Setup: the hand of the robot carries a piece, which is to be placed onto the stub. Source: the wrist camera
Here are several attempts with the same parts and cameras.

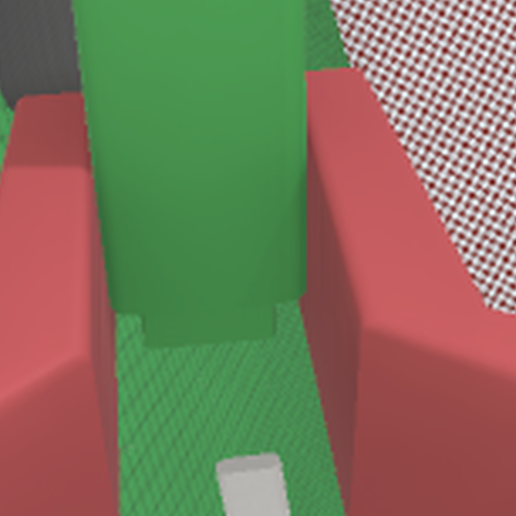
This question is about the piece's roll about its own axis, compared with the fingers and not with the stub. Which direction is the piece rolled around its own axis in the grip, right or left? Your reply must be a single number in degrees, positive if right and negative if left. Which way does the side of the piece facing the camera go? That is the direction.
-1

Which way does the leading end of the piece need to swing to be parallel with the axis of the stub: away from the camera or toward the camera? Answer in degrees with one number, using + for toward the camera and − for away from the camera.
+13

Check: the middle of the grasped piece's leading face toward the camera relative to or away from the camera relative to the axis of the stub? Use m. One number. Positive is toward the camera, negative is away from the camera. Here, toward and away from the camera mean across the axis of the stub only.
-0.001
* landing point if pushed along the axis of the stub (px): (236, 461)
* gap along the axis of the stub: 0.016 m

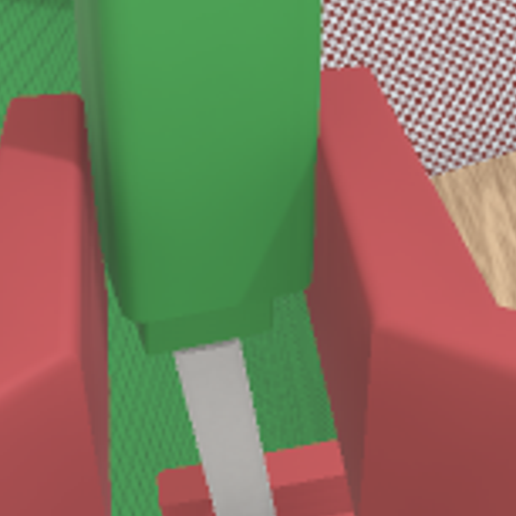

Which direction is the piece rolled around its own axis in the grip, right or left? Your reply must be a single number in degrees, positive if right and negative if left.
+11

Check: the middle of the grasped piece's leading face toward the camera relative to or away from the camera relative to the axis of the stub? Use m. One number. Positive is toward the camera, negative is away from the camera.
0.000
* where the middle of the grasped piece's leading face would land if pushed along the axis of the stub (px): (205, 340)
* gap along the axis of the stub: 0.003 m

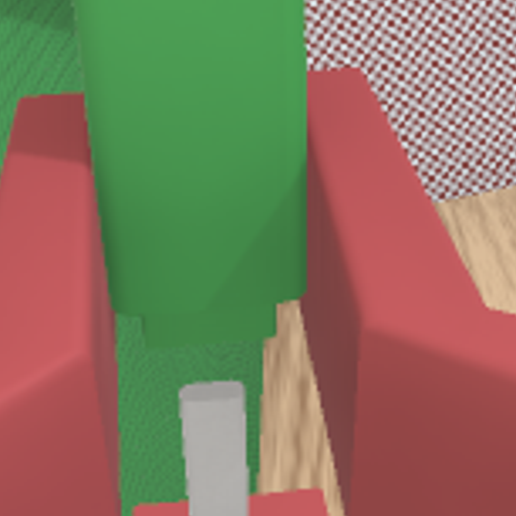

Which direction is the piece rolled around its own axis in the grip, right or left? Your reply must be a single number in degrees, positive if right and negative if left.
0

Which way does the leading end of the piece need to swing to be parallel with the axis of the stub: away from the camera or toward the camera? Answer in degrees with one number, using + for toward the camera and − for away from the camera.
0

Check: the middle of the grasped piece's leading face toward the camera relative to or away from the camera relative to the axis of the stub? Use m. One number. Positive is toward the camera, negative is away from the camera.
0.000
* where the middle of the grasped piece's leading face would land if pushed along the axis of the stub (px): (211, 391)
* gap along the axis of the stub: 0.010 m

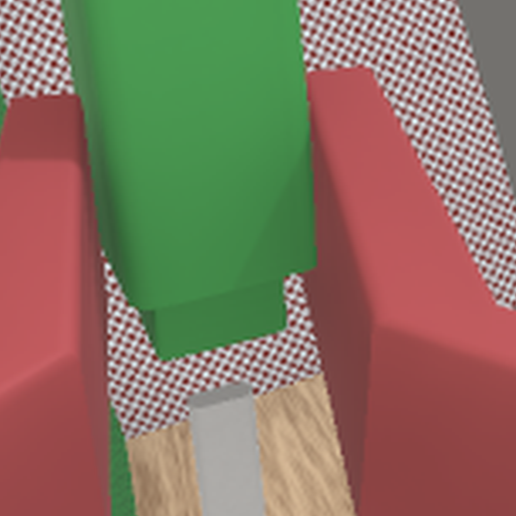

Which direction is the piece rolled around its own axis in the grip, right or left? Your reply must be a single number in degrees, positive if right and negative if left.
+13

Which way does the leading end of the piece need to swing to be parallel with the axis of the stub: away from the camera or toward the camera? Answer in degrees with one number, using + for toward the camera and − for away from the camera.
0

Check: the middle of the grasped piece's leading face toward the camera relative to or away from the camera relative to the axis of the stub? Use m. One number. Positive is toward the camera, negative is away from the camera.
0.000
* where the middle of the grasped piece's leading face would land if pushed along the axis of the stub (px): (220, 395)
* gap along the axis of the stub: 0.008 m

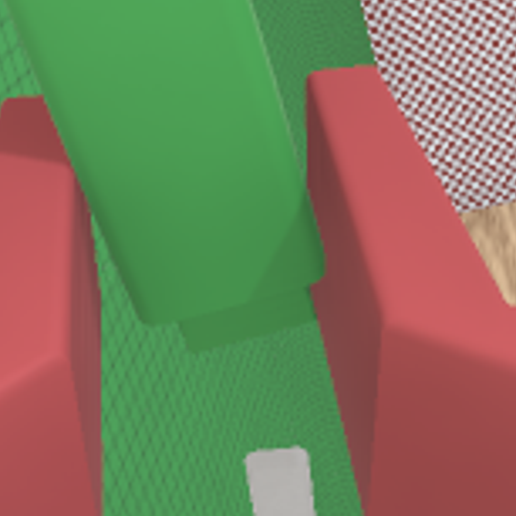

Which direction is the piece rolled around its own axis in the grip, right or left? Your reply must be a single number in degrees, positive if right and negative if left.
0

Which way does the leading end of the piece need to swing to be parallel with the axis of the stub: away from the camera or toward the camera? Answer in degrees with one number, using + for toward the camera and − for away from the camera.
0

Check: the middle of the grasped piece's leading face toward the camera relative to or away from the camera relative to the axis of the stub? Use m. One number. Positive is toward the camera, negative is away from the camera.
-0.002
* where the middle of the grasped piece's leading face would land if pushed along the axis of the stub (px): (269, 441)
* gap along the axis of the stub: 0.018 m

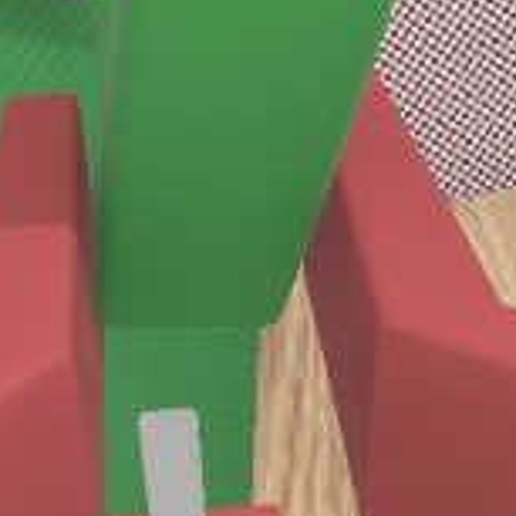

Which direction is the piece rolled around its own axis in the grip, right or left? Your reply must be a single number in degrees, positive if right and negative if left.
-1

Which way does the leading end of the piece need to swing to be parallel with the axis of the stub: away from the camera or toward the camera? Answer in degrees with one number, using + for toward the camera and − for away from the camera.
+18

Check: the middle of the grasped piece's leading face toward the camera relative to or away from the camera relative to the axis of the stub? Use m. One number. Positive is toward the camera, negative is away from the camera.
+0.002
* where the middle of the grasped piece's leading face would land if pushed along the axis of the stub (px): (185, 429)
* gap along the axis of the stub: 0.019 m

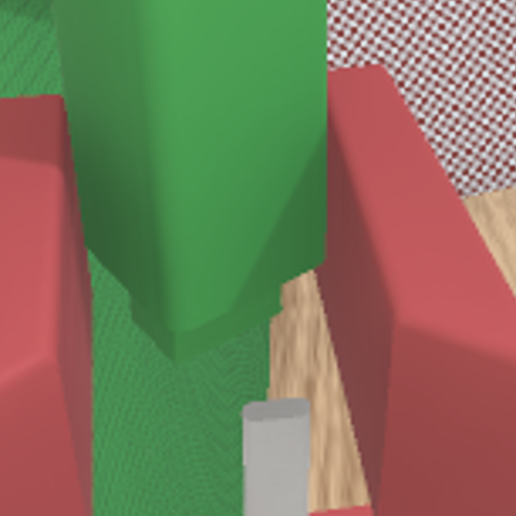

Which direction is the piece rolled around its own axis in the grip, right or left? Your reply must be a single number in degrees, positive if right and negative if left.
+29

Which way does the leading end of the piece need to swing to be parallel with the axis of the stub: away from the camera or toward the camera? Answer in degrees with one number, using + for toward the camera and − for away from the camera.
0

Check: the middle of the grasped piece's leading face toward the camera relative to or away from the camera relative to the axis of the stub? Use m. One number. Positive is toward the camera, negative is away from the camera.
-0.006
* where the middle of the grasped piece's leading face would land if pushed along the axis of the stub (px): (210, 367)
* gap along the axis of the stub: 0.007 m

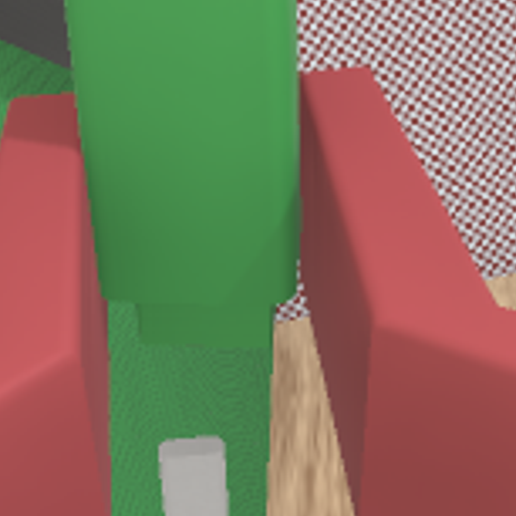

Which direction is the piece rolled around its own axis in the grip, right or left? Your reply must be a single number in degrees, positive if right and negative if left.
-10

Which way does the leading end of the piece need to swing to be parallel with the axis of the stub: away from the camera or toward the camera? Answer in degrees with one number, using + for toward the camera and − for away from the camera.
0

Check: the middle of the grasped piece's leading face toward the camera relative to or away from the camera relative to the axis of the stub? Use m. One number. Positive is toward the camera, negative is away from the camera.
-0.002
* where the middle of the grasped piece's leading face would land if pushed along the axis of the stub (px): (216, 428)
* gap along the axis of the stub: 0.013 m
